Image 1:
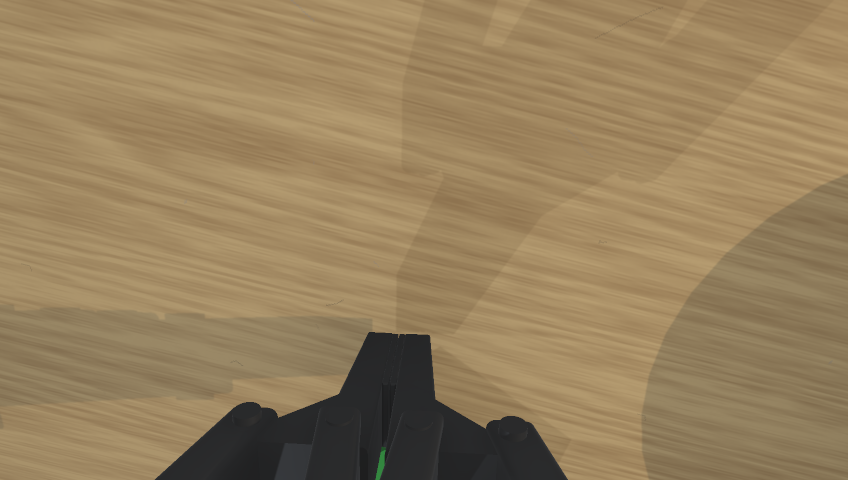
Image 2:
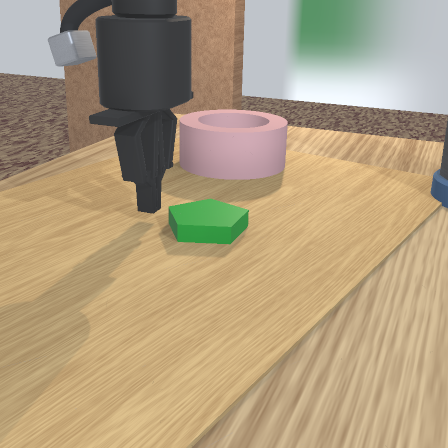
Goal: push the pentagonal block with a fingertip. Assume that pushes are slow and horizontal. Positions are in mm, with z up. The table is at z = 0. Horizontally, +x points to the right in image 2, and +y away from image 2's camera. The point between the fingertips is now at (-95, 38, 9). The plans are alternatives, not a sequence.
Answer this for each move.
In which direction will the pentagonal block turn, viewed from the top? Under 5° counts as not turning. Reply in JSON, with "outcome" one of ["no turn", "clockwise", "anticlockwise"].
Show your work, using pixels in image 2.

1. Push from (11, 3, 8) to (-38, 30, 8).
Center of mass: (207, 221)
Path: (281, 230) to (217, 216)
Looking along the push, its line passes 13 mm right of the center of mass.
Pushing on the right turns it counterclockwise.
Answer: {"outcome": "anticlockwise"}

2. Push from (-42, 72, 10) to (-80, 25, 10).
Center of mass: (207, 221)
Path: (214, 196) to (165, 214)
Looking along the push, its line passes 29 mm right of the center of mass.
Pushing on the right turns it counterclockwise.
Answer: {"outcome": "anticlockwise"}

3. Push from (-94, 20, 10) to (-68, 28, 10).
Center of mass: (207, 221)
Path: (147, 216) to (180, 213)
Looking along the push, its line passes 14 mm left of the center of mass.
Pushing on the left turns it clockwise.
Answer: {"outcome": "clockwise"}

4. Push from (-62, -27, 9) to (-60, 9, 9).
Center of mass: (207, 221)
Path: (184, 241) to (190, 223)
Looking along the push, its line passes 12 mm left of the center of mass.
Pushing on the left turns it clockwise.
Answer: {"outcome": "clockwise"}

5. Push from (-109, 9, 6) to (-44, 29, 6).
Center of mass: (207, 221)
Path: (127, 226) to (210, 218)
Looking along the push, its line passes 8 mm left of the center of mass.
Pushing on the left turns it clockwise.
Answer: {"outcome": "clockwise"}

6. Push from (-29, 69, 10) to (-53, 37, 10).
Center of mass: (207, 221)
Path: (228, 197) to (200, 210)
Looking along the push, its line passes 15 mm right of the center of mass.
Pushing on the right turns it counterclockwise.
Answer: {"outcome": "anticlockwise"}

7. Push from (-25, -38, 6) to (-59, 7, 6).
Center of mass: (207, 221)
Path: (236, 252) to (190, 227)
Looking along the push, its line passes 18 mm left of the center of mass.
Pushing on the left turns it clockwise.
Answer: {"outcome": "clockwise"}

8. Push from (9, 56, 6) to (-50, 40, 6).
Center of mass: (207, 221)
Path: (273, 208) to (204, 212)
Looking along the push, its line passes 21 mm right of the center of mass.
Pushing on the right turns it counterclockwise.
Answer: {"outcome": "anticlockwise"}
